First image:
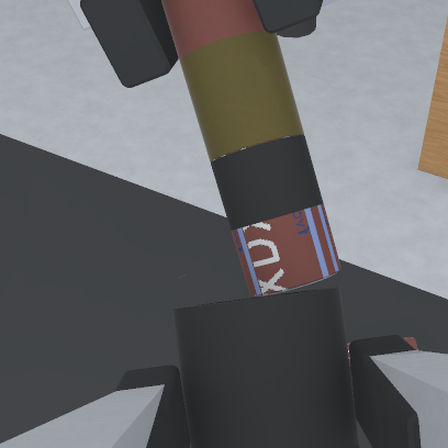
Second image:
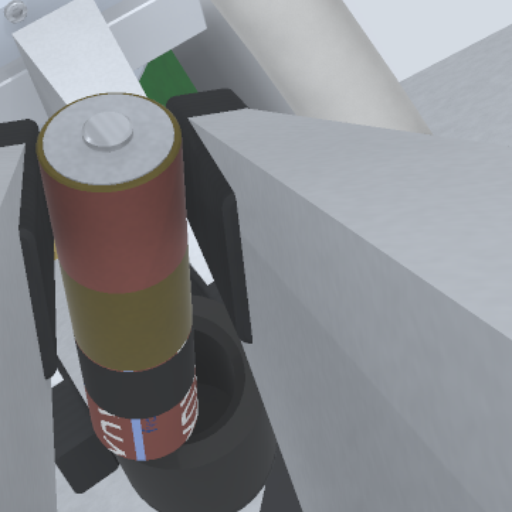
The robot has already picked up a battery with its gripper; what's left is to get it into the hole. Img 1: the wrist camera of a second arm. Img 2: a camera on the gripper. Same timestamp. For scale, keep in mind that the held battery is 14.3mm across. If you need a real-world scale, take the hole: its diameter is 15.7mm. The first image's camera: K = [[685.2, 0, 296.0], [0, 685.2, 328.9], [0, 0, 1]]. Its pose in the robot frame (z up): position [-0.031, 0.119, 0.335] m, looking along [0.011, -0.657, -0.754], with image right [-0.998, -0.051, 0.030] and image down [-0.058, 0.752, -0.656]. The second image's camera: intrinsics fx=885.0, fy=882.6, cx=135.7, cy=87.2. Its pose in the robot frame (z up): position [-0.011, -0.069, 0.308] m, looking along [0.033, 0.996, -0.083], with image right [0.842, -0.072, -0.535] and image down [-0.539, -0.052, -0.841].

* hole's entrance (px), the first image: (256, 297)
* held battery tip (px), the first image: (296, 283)
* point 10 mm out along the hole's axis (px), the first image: (247, 229)
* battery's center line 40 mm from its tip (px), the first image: (217, 11)
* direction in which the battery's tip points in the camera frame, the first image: [0.28, 0.95, 0.17]
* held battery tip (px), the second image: (144, 410)
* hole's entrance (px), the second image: (176, 376)
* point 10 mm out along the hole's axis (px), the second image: (166, 345)
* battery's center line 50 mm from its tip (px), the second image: (108, 136)
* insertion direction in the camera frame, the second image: [0.17, 0.65, 0.74]
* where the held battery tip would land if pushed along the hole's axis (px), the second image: (146, 414)
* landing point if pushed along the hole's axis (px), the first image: (297, 292)
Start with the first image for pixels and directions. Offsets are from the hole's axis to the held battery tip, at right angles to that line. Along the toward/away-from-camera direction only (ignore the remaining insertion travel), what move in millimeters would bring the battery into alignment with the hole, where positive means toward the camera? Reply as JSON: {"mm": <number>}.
{"mm": 2.3}
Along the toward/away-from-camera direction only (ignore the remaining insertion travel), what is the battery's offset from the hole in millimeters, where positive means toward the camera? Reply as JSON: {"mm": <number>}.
{"mm": -2.3}
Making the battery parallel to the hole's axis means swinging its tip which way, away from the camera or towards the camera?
towards
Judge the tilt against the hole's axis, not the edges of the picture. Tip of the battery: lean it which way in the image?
Left
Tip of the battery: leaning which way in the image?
Right
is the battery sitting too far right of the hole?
yes
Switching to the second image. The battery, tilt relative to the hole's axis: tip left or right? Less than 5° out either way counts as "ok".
left
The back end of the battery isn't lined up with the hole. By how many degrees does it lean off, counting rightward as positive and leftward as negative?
+8°
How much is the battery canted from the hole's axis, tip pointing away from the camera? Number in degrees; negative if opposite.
-7
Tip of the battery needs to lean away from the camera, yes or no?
Yes
